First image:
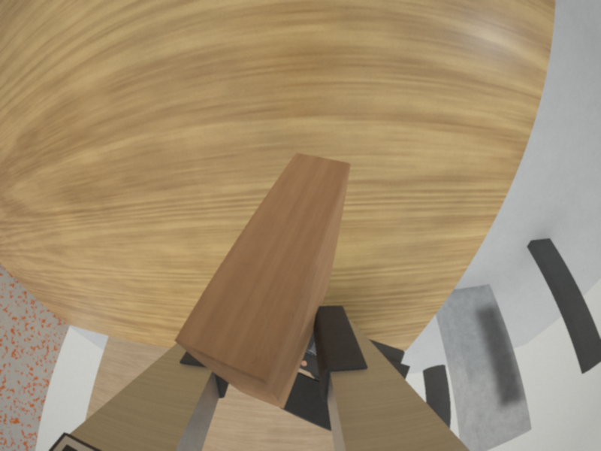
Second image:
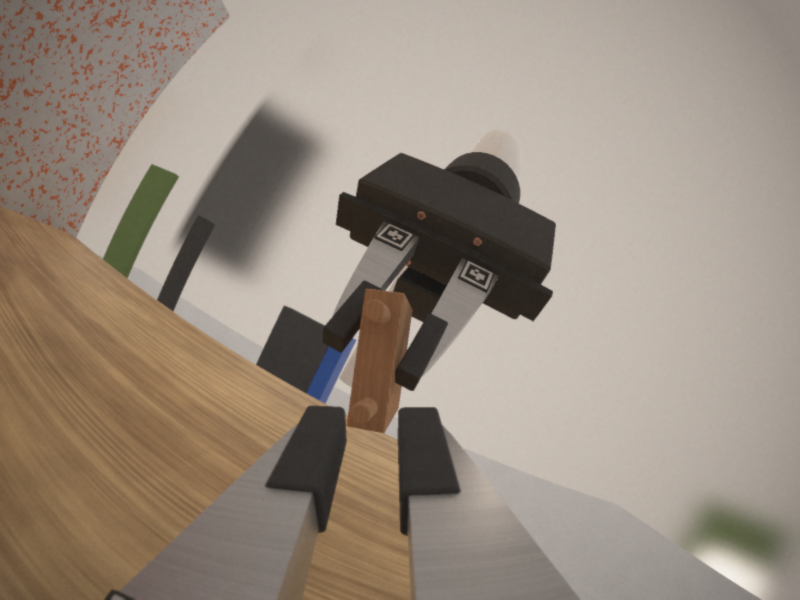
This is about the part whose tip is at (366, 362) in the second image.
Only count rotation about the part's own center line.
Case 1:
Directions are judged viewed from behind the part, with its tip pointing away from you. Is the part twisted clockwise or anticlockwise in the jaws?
Clockwise
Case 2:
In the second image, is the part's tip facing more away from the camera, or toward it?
Toward
